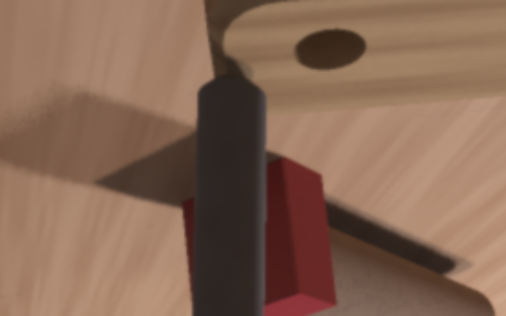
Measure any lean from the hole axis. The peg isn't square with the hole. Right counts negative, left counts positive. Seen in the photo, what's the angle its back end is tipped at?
6°

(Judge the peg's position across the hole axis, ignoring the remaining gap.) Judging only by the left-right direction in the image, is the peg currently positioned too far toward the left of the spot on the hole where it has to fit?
Yes

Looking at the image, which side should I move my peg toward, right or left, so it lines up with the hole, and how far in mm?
Right, 11 mm

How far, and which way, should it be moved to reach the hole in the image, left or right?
11 mm right

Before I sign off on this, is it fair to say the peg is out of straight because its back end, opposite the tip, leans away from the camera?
No

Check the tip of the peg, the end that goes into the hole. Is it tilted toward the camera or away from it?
Away from it

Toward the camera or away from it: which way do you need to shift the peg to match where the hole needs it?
Toward
